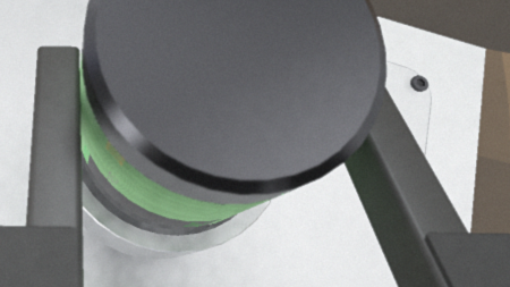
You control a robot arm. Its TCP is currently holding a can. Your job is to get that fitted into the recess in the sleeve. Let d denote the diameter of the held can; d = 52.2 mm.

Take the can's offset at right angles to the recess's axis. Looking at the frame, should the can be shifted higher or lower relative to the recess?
Higher
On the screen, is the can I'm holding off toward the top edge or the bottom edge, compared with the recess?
bottom
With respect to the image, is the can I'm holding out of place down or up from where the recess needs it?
down
